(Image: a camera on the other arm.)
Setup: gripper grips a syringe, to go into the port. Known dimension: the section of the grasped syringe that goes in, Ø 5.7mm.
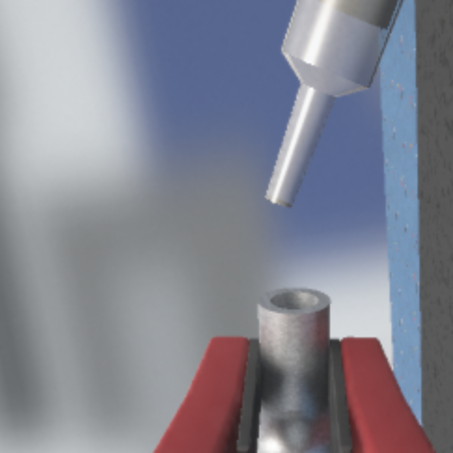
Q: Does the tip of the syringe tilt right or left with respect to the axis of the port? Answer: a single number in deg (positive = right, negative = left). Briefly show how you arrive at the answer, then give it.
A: Tip at (278, 201)
20 mm back along its center line: (323, 75)
If it were straight, that would be at (276, 65)
The difference has a component of 47.5 px right
At about 6.63 px/mm, that's 47.5 / 6.63 = 7.2 mm
Its rear end leans asin(7.2 / 20) = 21° that way, so its tip points left
=> -21
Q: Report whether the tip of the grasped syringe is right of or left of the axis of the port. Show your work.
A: Tip at (278, 201), port at (294, 300)
Gap along the axis ≈ 17.4 mm
Pushed straight in, it lands at (280, 301)
Its miss has a component of 13.7 px left
Scale that way ≈ 5.65 px/mm
Offset = 13.7 / 5.65 = 2.4 mm
=> Left
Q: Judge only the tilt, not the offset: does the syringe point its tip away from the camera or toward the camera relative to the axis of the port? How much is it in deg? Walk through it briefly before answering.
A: If it were straight, the syringe would be seen about 76° from end-on
It's seen about 79° from end-on
Its rear end leans 79 - 76 = 3° away from the camera, so its tip points toward the camera
=> Toward, 3°
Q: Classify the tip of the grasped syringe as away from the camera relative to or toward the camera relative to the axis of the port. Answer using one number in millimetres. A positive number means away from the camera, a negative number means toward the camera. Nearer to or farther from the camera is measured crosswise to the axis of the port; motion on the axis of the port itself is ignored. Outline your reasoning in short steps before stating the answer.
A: Tip at (278, 201), port at (294, 300)
Gap along the axis ≈ 17.4 mm
Pushed straight in, it lands at (280, 301)
Its miss has a component of 1.2 px toward the camera
Scale that way ≈ 2.08 px/mm
Offset = 1.2 / 2.08 = 0.6 mm
=> -0.6
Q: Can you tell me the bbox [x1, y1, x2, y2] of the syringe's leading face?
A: [265, 196, 291, 207]
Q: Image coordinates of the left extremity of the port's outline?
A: (270, 300)
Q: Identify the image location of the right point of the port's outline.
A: (318, 300)
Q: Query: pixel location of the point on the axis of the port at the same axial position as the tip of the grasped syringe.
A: (293, 200)
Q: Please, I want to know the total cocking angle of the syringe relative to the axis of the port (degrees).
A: 21°
